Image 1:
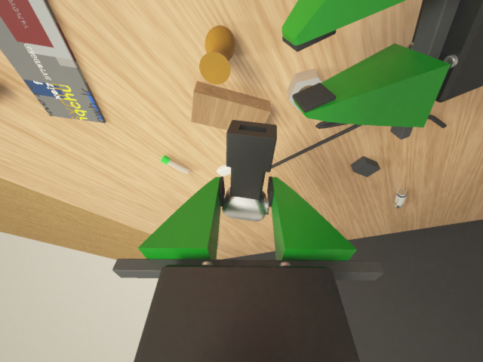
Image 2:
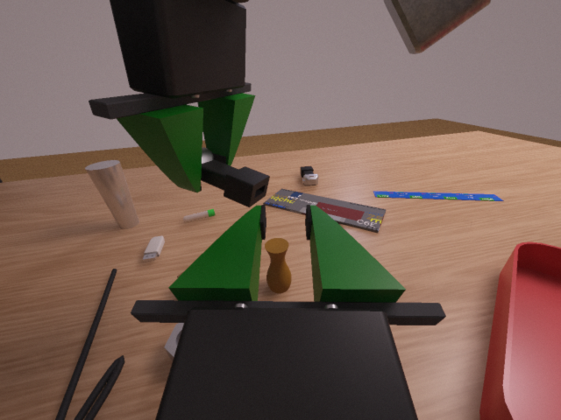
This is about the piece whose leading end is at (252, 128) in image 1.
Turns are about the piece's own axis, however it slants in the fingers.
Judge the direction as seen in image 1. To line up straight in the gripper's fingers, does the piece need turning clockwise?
no
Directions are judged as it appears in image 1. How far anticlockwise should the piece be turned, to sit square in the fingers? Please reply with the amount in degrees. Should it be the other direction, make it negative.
7
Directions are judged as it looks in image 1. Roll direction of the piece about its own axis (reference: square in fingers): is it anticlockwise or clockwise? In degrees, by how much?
clockwise, 7°
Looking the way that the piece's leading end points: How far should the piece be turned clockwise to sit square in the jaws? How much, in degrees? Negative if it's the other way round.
7
